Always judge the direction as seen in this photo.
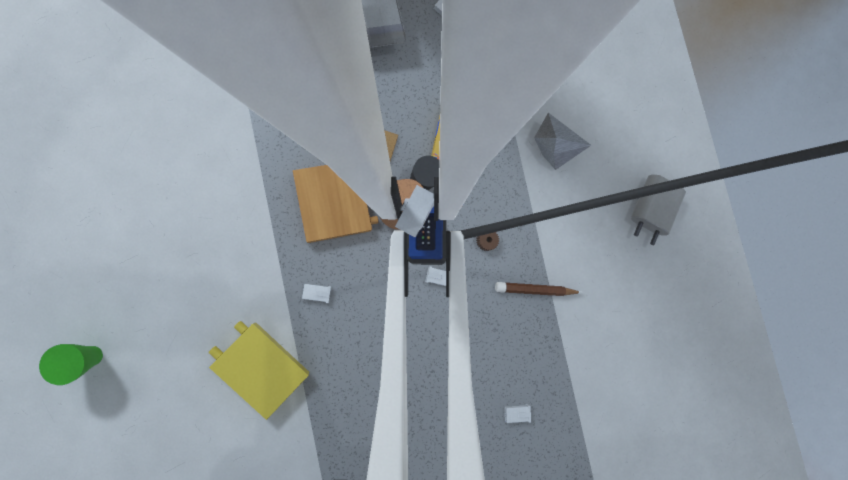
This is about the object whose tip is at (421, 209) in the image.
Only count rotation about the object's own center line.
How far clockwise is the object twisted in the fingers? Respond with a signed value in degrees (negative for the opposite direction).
27
